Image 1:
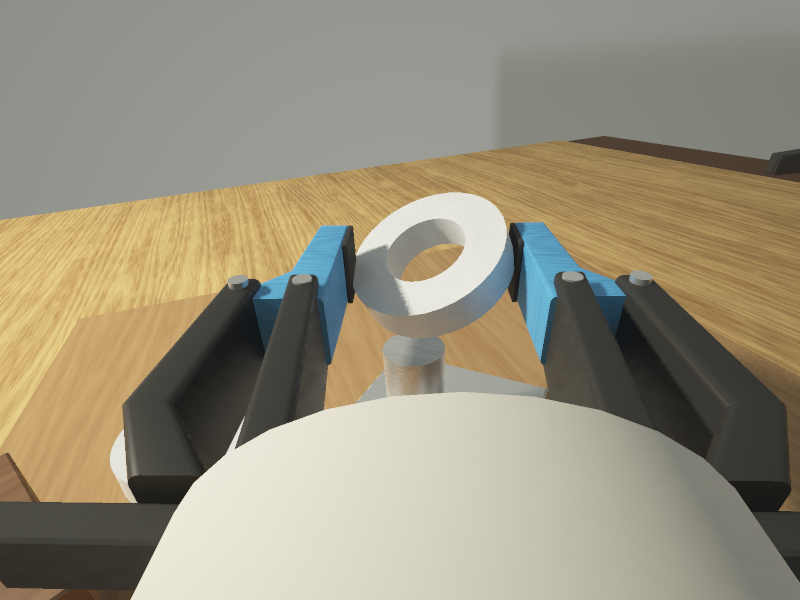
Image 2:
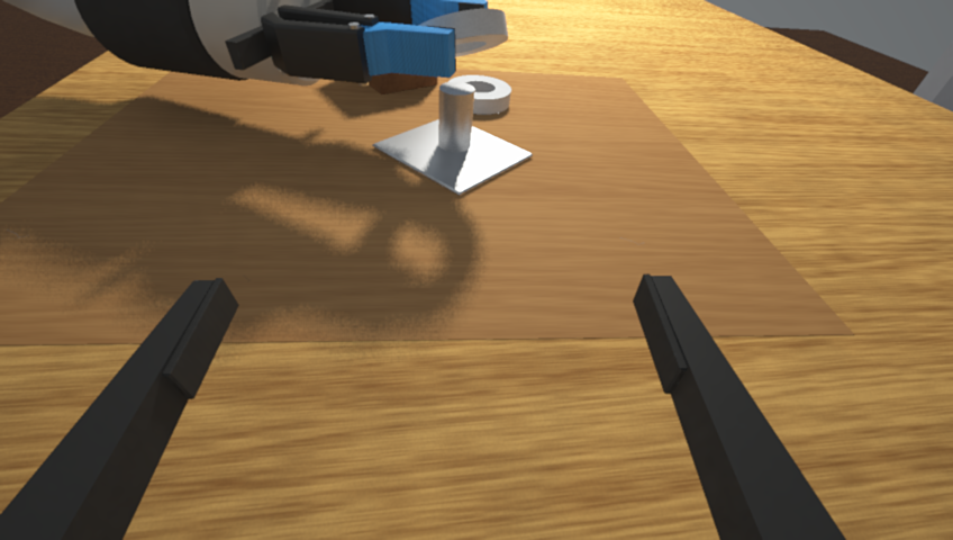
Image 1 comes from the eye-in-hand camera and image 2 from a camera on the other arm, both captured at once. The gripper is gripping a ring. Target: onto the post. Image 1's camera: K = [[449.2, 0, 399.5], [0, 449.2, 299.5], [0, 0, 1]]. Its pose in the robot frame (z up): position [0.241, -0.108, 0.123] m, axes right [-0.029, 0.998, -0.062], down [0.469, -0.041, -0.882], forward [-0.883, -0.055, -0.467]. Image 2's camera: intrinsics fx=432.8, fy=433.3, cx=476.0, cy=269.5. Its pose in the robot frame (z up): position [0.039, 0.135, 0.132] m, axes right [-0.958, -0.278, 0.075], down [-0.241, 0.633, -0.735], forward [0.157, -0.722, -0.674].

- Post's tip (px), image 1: [413, 347]
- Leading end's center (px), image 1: [437, 273]
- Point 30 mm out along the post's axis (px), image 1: [408, 265]
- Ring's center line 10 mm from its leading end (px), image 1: [426, 252]
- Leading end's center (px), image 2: [462, 48]
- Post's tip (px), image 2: [456, 88]
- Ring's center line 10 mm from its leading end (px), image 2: [459, 27]
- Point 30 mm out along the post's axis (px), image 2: [459, 31]
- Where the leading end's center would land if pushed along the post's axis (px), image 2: [460, 95]
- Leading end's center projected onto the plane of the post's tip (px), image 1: [438, 338]

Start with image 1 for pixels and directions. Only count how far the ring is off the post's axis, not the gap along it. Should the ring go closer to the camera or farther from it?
Closer

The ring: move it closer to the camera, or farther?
Closer

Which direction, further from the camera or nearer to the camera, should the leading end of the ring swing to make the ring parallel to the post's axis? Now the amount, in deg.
22° nearer

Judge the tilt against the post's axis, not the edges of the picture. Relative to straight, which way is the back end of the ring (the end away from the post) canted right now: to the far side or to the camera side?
Camera side

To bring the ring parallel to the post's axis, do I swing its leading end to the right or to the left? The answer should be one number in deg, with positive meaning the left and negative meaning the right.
19
